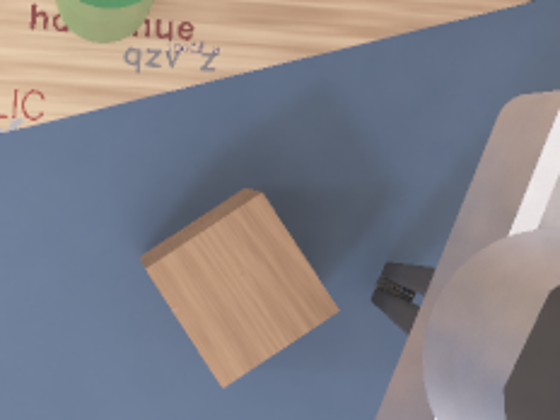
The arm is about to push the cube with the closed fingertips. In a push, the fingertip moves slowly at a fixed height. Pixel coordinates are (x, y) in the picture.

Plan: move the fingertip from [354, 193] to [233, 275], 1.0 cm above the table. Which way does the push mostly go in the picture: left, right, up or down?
left

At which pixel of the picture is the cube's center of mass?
[234, 282]

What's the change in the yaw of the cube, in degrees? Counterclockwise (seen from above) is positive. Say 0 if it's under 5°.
0
